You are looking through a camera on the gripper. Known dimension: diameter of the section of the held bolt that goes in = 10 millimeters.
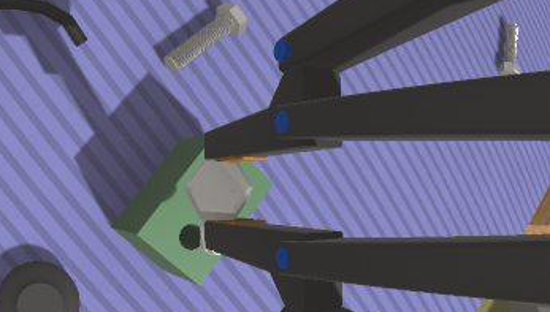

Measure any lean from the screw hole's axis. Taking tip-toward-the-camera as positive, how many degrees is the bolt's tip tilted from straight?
-28 degrees
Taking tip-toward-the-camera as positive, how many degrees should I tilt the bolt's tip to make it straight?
28 degrees
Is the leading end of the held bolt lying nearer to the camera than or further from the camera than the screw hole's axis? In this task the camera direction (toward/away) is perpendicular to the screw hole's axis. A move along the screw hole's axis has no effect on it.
Nearer
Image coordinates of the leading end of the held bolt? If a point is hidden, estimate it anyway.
[213, 242]
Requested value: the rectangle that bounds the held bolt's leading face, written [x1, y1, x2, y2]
[200, 229, 227, 255]
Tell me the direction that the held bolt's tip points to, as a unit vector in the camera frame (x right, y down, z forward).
[-0.05, 0.44, 0.90]
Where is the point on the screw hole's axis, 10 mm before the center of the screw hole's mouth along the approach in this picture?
[201, 239]
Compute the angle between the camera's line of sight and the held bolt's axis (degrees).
20
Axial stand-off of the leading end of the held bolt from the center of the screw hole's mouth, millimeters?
23 mm
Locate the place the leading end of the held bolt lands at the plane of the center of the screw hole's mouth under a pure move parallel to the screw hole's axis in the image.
[189, 237]
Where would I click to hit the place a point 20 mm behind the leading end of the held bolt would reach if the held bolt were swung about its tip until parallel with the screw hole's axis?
[240, 248]
